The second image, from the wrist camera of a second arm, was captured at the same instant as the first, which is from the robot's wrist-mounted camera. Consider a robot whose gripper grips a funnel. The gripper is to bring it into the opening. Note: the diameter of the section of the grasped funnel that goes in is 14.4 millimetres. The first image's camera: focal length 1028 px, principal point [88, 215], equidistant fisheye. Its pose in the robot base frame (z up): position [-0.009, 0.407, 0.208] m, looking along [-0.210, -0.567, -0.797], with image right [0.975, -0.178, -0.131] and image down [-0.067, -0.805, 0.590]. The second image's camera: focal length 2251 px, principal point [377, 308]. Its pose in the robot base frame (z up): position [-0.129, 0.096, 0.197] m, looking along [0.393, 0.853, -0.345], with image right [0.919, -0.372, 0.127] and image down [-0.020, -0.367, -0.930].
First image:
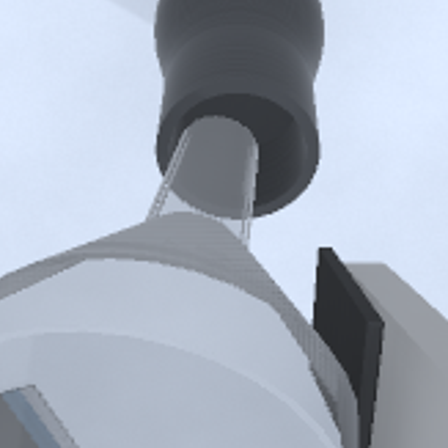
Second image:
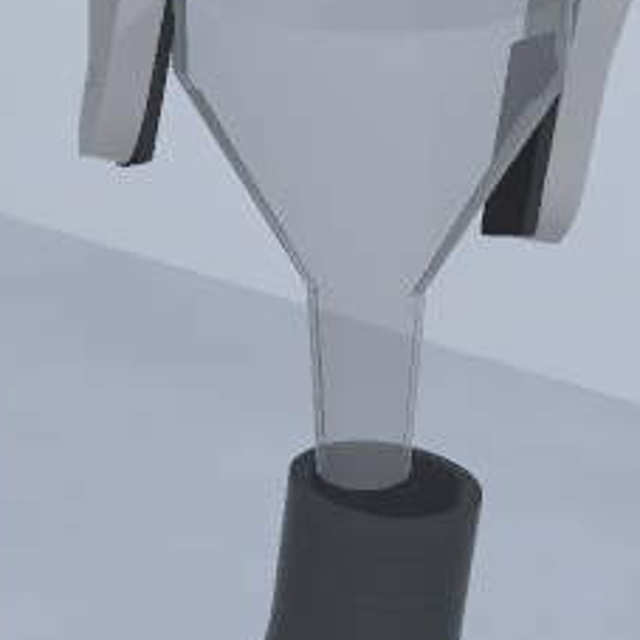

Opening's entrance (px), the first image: [237, 152]
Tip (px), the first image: [218, 149]
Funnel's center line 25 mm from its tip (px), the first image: [190, 258]
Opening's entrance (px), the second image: [386, 481]
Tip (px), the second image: [363, 468]
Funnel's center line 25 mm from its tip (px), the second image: [366, 281]
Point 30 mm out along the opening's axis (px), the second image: [418, 253]
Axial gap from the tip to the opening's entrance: 0.0012 m
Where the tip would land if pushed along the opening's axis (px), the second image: [362, 477]
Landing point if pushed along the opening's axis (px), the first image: [219, 145]
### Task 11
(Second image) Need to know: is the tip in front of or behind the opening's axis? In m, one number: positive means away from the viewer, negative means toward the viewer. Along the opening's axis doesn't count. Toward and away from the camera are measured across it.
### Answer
0.0003
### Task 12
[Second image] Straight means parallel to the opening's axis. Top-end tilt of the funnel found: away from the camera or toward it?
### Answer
The top end is tilted 3° toward the camera.
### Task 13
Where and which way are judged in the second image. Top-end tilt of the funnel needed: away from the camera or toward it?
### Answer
The top end needs tilting 3° away from the camera.
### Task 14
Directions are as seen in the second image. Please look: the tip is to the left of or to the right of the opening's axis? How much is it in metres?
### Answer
0.0030 m left
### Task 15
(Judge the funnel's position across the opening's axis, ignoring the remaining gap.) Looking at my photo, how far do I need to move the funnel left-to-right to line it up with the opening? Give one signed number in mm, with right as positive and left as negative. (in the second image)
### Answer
+3.0 mm
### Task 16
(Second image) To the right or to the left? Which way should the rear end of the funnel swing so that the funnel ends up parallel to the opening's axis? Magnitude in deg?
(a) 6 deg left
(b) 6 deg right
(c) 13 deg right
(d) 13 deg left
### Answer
b
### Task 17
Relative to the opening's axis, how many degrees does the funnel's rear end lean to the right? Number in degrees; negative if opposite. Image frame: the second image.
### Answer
-6
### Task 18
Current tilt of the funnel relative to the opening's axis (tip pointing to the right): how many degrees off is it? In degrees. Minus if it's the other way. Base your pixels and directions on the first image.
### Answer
7
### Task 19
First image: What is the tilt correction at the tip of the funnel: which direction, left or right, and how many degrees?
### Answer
Left, 7°
